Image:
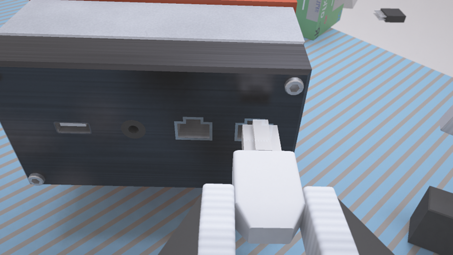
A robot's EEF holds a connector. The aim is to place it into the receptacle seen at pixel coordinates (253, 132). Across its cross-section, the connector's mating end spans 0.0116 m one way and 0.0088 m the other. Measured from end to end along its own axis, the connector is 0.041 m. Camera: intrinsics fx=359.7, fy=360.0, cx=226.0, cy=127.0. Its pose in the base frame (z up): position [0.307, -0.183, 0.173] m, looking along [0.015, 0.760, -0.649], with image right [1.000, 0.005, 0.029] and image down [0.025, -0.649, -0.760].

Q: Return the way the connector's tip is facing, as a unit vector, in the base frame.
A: [-0.01, 1.00, -0.01]
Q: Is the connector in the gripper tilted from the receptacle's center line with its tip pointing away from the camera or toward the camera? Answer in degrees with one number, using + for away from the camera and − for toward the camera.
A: 0
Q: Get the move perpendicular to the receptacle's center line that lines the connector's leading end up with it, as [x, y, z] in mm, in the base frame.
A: [-0.6, 0.0, -9.1]
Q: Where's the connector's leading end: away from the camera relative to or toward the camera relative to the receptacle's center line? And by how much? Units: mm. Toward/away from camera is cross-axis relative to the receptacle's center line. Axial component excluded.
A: Toward, 8.9 mm
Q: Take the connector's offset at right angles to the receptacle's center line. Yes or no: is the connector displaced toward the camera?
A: Yes
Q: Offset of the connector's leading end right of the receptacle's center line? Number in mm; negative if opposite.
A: 2.0
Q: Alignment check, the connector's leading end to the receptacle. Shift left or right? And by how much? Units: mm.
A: Left, 2.0 mm
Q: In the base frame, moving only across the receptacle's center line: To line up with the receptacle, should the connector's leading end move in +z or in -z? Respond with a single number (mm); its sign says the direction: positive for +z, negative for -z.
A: -9.1
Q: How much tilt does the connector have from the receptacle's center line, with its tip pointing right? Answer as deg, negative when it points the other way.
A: 0
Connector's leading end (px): [258, 131]
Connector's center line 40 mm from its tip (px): [270, 233]
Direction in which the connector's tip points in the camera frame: [0.00, -0.64, 0.77]
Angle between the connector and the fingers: 10 deg
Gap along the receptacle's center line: 10.0 mm
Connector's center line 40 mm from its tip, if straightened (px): [268, 234]
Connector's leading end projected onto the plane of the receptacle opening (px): [257, 113]
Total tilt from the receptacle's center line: 1 deg
